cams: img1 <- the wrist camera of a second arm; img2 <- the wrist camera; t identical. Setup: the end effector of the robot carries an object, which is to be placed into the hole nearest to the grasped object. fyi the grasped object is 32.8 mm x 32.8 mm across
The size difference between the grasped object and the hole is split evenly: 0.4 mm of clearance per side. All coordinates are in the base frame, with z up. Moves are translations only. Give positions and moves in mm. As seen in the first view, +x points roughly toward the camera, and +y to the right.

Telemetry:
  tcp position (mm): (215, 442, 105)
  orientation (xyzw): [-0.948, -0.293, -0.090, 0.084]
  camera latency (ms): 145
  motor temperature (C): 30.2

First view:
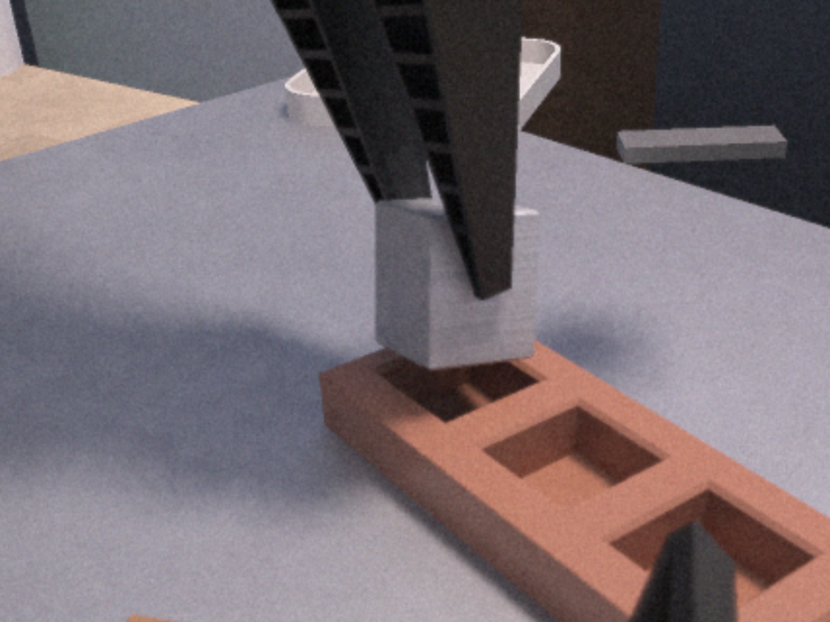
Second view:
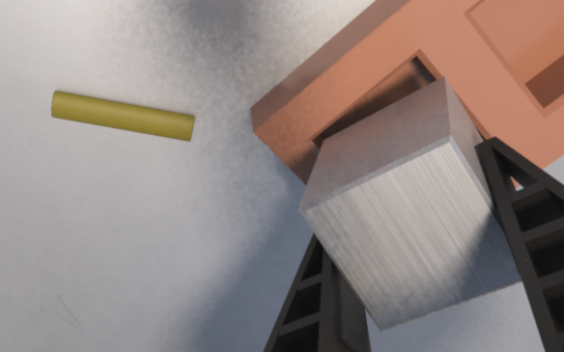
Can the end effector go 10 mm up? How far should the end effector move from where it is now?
(0, 0, 10)
